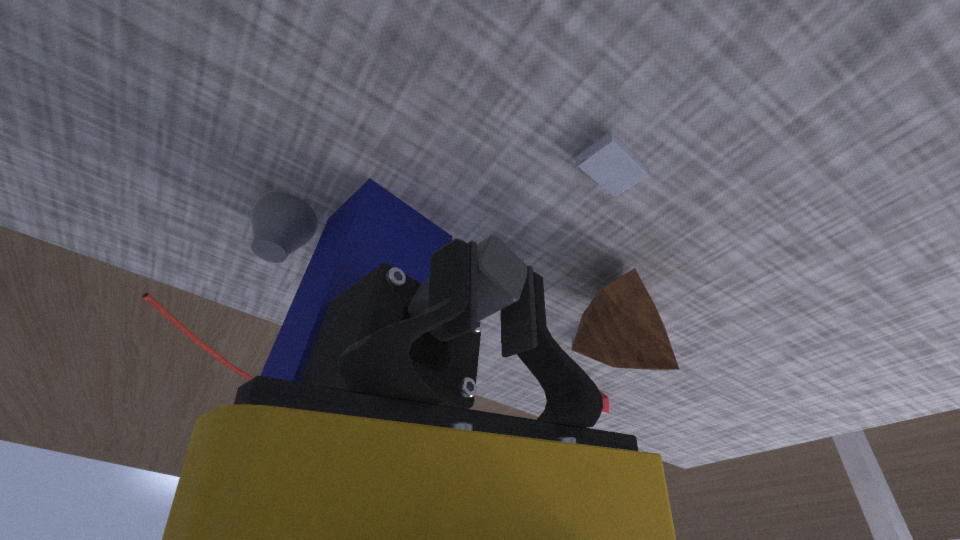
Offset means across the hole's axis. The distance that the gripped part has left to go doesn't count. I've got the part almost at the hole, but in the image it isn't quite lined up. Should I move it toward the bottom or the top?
bottom
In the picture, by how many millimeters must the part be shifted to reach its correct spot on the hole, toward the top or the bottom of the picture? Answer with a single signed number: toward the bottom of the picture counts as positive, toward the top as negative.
+6 mm
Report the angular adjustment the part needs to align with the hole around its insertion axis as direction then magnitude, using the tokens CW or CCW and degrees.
CCW 15.9
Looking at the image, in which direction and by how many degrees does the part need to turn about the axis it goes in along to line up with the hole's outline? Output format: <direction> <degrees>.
counterclockwise 15.9
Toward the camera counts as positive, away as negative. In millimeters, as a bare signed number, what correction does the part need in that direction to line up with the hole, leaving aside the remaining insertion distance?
7
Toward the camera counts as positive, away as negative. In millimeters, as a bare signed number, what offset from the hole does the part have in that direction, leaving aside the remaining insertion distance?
-7
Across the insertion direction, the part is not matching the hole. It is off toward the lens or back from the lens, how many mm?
Back from the lens, 7 mm.
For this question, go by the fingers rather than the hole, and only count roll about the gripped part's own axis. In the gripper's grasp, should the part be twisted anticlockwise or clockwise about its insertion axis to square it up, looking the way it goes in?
Anticlockwise
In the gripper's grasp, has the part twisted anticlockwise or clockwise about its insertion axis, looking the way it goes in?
Clockwise
